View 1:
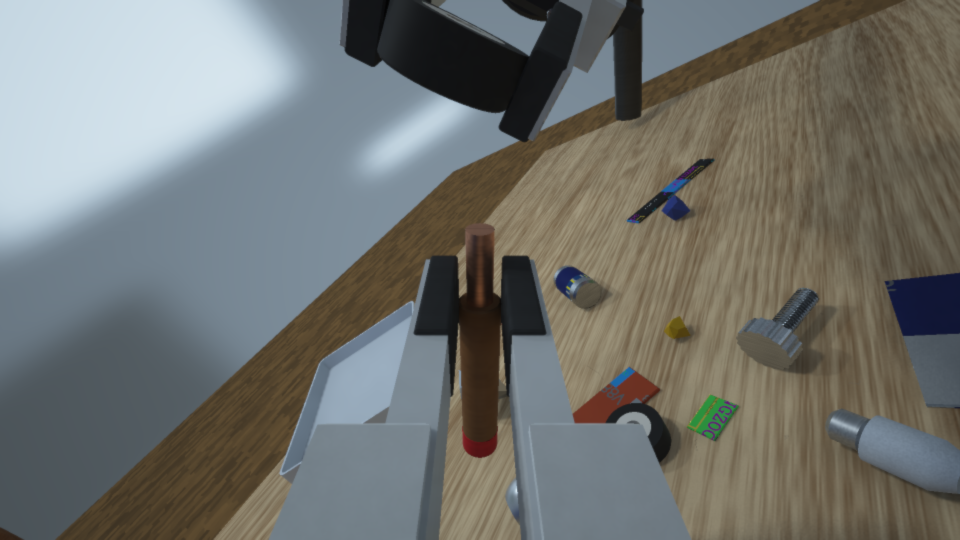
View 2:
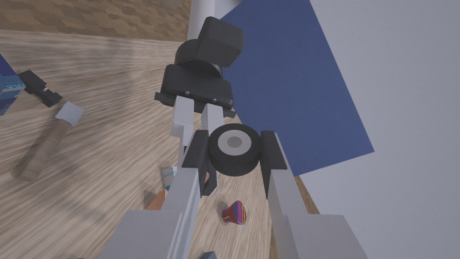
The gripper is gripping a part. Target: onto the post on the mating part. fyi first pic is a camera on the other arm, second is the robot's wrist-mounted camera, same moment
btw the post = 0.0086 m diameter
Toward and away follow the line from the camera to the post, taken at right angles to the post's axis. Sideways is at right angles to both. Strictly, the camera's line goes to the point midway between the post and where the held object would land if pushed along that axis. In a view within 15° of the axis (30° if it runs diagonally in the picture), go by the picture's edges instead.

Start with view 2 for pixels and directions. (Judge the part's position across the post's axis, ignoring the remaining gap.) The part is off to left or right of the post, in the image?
Right
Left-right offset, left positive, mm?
-10 mm
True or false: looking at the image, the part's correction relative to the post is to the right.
False
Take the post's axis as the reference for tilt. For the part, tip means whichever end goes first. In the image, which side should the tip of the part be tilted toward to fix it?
Left
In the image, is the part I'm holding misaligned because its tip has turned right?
Yes
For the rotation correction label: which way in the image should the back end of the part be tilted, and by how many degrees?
Right, 21°
